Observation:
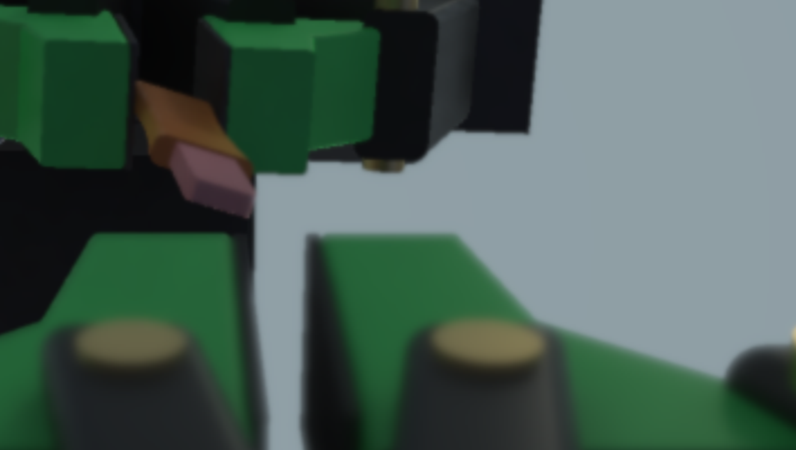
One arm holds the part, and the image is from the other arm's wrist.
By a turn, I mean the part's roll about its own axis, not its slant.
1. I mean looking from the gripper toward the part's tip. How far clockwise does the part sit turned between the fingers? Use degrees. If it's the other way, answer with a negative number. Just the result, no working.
-15
